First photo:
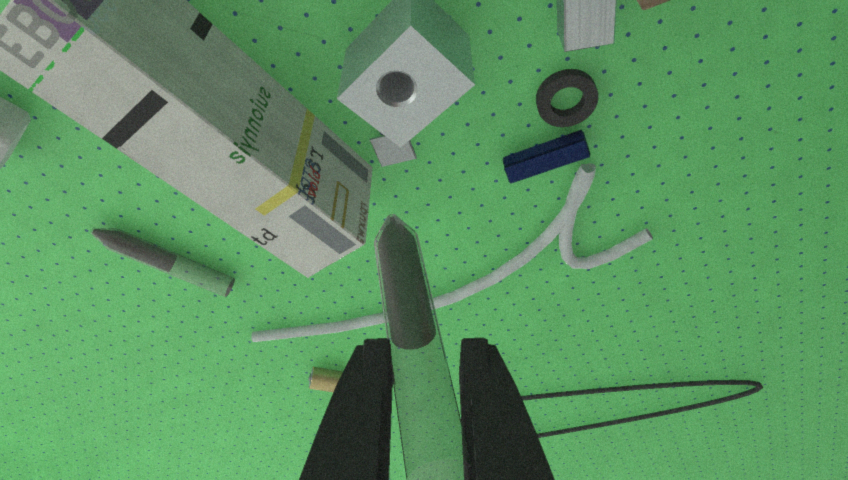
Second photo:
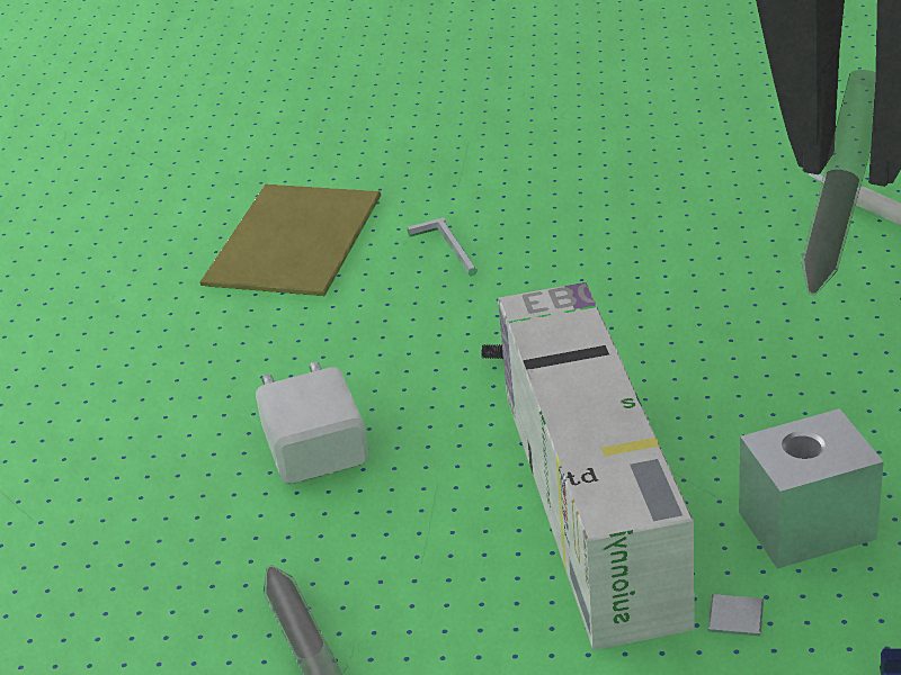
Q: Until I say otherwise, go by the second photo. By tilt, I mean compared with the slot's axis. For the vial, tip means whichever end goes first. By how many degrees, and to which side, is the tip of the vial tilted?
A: 10° to the left

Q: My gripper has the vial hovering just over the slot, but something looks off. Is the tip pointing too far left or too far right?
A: Too far left.

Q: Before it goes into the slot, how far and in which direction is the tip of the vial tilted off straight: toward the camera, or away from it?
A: 4° toward the camera

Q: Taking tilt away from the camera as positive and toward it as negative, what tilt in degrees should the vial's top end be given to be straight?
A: -4°
